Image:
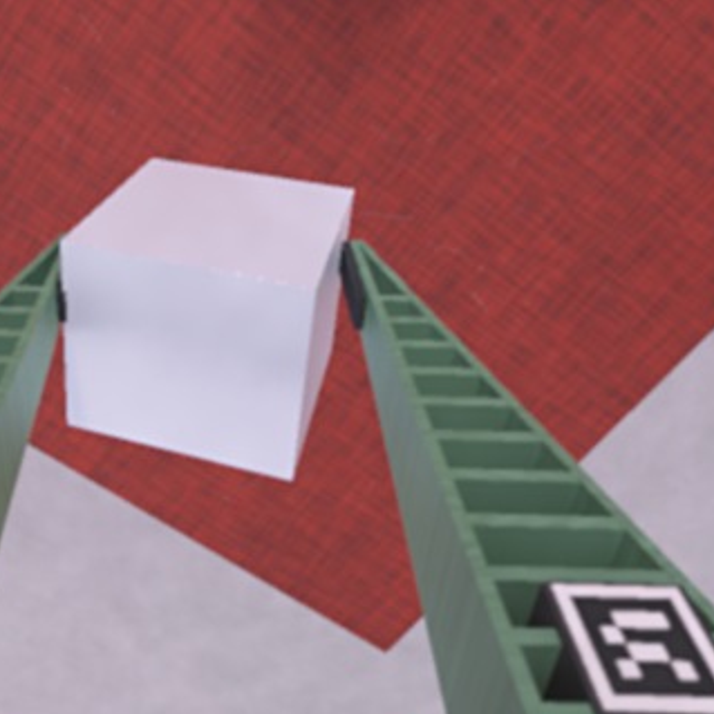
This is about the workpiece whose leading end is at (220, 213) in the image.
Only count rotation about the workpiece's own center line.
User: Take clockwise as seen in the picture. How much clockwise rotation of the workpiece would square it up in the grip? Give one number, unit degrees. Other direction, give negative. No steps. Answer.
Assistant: -16
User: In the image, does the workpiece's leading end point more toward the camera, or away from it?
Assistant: toward
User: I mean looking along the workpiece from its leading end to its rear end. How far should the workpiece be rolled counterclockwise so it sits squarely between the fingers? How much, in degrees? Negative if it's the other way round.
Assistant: 16
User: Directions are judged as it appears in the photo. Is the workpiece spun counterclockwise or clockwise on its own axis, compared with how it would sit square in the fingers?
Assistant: clockwise
